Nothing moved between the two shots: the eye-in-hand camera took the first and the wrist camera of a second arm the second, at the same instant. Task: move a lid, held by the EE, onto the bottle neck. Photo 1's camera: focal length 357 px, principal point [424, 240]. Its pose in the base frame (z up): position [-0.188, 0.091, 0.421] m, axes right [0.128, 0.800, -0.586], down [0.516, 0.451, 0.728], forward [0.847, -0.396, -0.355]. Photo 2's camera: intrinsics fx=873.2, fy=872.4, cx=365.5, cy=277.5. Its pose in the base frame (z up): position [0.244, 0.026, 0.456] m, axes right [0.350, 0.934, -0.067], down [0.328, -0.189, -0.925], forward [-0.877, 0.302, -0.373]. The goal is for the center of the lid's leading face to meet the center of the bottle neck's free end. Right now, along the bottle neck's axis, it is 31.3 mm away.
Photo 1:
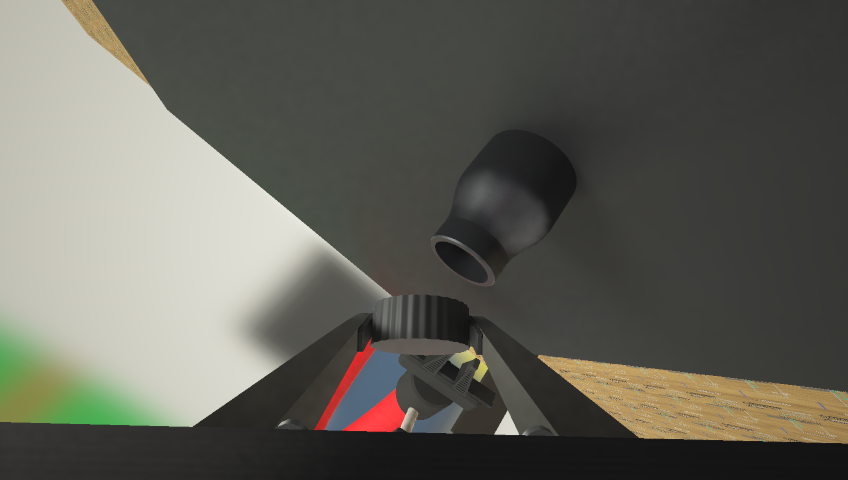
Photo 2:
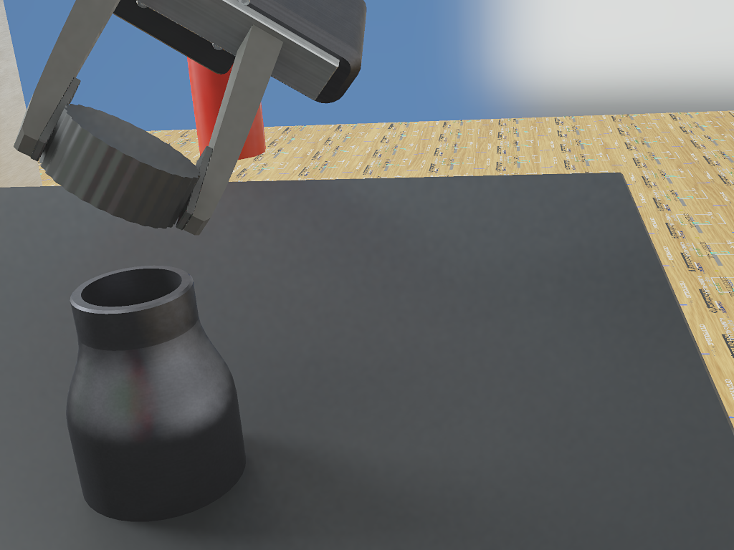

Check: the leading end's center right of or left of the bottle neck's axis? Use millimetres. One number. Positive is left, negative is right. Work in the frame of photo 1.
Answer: 2
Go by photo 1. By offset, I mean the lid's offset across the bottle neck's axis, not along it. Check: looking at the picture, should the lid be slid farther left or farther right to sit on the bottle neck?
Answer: Farther right
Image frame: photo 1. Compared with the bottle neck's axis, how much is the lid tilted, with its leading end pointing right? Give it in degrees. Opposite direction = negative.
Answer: -34
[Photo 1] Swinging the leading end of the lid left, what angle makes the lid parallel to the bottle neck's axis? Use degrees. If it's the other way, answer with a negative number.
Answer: -34
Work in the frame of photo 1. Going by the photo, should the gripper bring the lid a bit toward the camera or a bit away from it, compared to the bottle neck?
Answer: A bit away from the camera, 2 mm.
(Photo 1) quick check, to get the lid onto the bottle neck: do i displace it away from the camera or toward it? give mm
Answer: away from the camera, 2 mm
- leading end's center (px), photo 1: [421, 308]
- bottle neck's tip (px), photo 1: [460, 262]
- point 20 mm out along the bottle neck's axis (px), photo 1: [438, 293]
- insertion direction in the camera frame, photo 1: [0.59, -0.73, 0.36]
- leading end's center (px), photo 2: [109, 191]
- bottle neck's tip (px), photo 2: [132, 286]
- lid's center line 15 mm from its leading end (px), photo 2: [130, 149]
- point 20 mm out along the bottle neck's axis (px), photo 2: [121, 227]
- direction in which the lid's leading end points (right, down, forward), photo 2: [-0.50, 0.84, 0.22]
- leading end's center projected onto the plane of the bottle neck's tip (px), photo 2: [126, 284]
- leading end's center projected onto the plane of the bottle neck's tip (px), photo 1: [458, 258]
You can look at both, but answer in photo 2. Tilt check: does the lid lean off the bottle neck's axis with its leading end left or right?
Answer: left
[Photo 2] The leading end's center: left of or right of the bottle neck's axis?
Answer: left
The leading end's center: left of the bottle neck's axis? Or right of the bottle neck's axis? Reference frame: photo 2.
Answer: left
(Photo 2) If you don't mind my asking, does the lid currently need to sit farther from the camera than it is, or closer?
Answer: closer
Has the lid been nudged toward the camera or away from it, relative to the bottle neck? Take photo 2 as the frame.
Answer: Away from it
